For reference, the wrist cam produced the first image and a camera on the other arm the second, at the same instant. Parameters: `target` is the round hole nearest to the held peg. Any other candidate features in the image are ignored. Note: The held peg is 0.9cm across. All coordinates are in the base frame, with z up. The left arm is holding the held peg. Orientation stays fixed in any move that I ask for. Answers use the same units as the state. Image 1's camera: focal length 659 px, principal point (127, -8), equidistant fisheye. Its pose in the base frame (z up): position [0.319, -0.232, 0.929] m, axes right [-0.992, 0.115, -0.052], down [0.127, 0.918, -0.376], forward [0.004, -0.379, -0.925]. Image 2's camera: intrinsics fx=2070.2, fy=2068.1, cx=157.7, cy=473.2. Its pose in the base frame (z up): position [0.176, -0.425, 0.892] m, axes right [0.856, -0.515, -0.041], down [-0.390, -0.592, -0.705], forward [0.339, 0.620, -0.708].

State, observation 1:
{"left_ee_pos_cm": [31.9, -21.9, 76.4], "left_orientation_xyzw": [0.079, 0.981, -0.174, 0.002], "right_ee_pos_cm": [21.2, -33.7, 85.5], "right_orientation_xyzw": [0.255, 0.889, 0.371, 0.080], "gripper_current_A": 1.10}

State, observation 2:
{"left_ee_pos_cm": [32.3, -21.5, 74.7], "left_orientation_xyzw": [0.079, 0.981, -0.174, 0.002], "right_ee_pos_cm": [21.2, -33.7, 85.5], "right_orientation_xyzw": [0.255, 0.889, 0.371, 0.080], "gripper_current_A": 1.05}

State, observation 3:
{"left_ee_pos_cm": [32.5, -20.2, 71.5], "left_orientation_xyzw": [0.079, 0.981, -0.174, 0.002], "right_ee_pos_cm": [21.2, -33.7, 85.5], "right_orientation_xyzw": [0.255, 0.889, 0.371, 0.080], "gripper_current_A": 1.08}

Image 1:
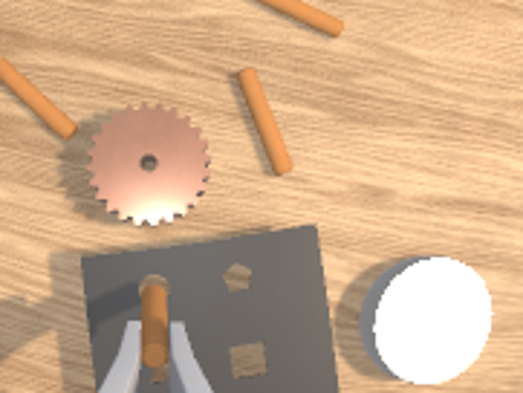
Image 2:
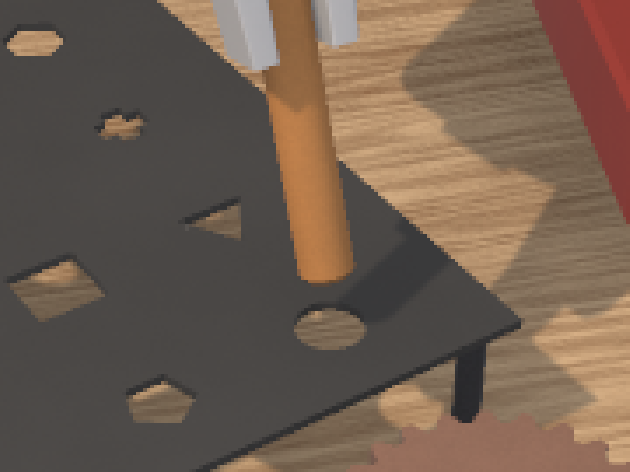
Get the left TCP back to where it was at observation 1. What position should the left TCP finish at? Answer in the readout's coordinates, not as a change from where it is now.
[31.9, -21.9, 76.4]
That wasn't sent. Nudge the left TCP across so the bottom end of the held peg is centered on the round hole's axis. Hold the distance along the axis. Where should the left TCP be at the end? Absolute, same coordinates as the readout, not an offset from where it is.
[32.5, -20.3, 71.5]
